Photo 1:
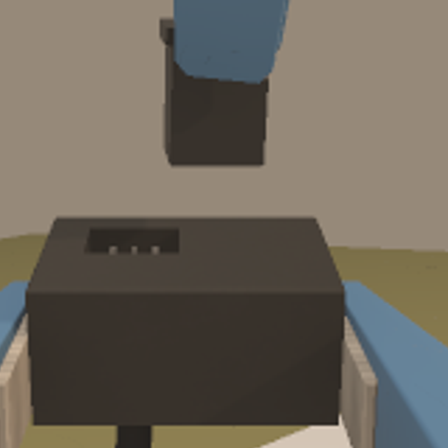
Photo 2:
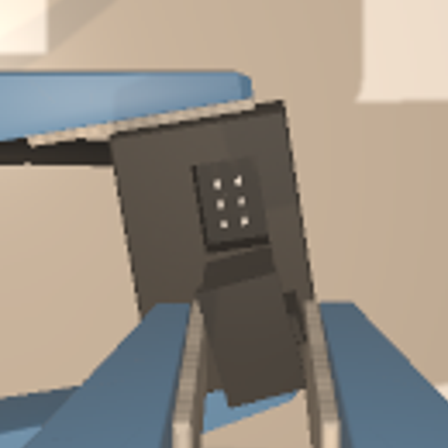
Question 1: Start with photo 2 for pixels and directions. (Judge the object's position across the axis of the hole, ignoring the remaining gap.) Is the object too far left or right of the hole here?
right
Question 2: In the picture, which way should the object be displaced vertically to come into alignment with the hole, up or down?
Up
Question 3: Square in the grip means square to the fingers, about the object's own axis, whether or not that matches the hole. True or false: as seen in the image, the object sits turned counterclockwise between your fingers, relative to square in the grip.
True
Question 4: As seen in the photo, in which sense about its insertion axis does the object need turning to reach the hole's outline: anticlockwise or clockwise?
clockwise
